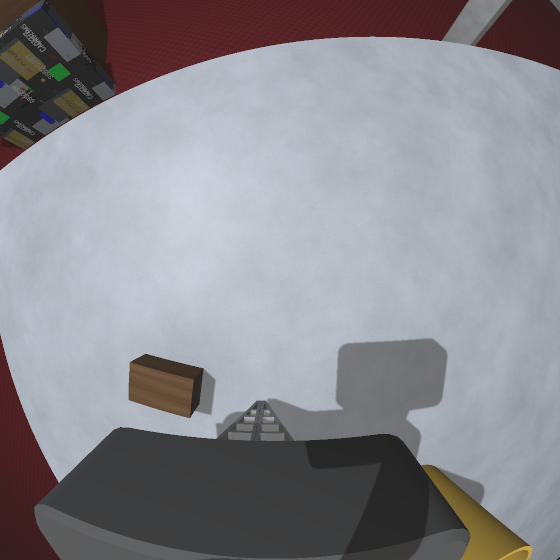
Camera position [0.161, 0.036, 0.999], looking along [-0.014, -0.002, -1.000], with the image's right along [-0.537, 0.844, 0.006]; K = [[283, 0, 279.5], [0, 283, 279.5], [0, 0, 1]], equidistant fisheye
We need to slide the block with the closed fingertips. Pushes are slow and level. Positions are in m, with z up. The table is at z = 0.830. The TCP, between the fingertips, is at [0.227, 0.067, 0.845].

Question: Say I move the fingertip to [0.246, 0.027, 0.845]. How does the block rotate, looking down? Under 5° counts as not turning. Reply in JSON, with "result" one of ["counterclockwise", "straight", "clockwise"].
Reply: {"result": "straight"}
